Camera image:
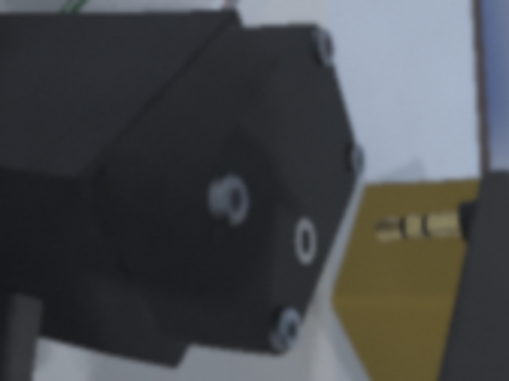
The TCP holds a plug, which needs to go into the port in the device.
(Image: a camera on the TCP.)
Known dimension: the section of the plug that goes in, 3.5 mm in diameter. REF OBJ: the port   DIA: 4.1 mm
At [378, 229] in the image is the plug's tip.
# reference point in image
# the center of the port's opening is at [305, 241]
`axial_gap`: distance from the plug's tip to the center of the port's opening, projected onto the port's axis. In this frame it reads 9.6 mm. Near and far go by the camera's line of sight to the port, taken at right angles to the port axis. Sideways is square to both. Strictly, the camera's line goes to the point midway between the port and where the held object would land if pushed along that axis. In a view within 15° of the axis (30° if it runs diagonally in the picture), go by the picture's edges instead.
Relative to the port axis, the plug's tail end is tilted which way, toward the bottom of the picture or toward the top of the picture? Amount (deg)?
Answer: up, 3 degrees

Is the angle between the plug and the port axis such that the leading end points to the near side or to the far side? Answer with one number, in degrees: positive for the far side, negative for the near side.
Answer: +5

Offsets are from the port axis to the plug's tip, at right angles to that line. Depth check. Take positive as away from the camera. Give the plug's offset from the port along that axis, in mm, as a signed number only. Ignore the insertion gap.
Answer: +6.2

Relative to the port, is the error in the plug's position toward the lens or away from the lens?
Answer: Away from the lens
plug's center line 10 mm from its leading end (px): [439, 225]
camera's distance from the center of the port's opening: 12.1 cm
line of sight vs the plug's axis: 68 degrees
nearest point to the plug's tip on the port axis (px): [366, 241]
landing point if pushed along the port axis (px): [320, 229]
